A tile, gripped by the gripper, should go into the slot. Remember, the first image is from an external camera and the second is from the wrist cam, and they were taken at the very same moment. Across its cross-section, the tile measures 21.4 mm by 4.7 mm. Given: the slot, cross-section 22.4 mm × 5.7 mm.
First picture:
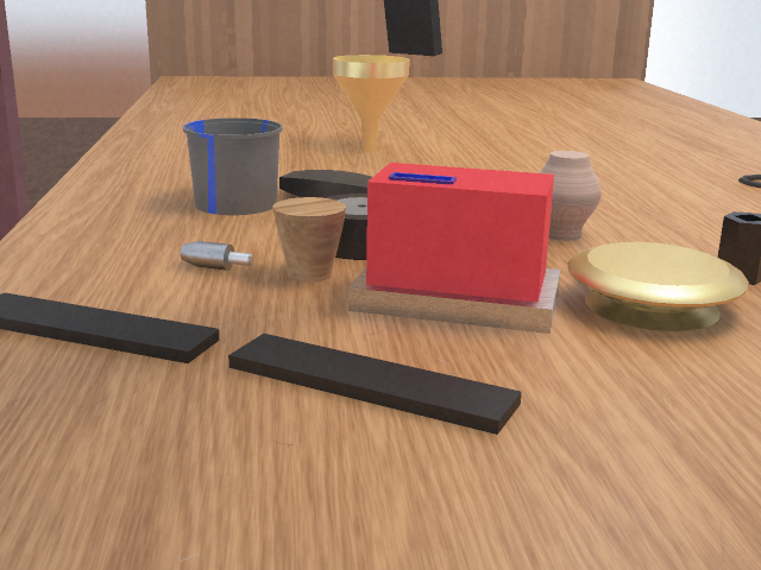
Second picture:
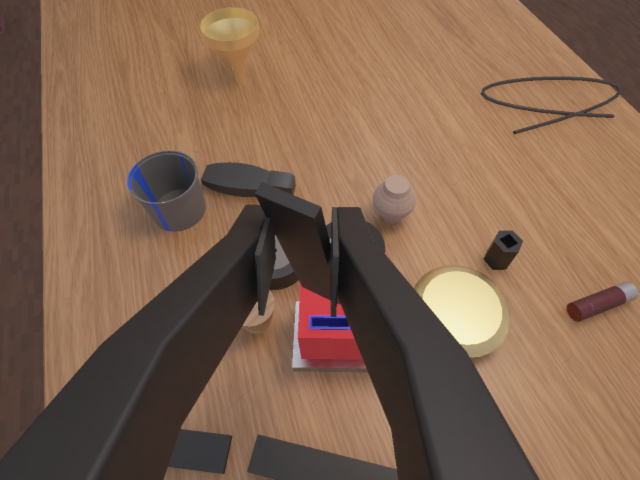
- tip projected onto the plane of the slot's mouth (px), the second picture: [323, 325]
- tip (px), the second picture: [322, 292]
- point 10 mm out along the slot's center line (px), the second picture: [330, 315]
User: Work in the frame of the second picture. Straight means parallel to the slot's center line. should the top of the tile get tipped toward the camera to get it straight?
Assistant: no
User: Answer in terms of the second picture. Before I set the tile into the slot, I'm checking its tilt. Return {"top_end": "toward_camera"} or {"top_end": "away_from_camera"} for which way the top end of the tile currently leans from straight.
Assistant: {"top_end": "toward_camera"}
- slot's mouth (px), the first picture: [422, 176]
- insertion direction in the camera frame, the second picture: [0.00, 0.53, 0.85]
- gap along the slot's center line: 46.3 mm
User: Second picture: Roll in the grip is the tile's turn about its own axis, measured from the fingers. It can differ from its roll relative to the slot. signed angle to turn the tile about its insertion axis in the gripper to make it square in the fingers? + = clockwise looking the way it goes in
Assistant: -27°
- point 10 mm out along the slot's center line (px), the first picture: [423, 151]
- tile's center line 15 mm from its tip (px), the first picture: [411, 11]
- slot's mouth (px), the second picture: [330, 322]
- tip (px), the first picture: [415, 53]
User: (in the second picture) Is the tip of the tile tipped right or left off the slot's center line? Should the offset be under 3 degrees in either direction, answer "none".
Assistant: right
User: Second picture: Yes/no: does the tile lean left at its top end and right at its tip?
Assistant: yes
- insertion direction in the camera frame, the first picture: [-0.02, 0.94, 0.34]
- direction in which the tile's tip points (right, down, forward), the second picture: [0.10, 0.40, 0.91]
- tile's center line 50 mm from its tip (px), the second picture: [308, 255]
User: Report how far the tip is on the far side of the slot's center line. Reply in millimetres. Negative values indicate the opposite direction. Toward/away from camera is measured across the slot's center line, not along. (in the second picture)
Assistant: -1.8
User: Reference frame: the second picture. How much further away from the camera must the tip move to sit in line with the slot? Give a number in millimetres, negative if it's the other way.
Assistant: +1.8
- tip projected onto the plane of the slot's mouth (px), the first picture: [411, 177]
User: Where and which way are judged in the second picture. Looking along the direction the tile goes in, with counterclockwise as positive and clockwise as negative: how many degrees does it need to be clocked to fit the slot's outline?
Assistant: 27°
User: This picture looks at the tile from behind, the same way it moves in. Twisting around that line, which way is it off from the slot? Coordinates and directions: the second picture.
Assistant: Clockwise.
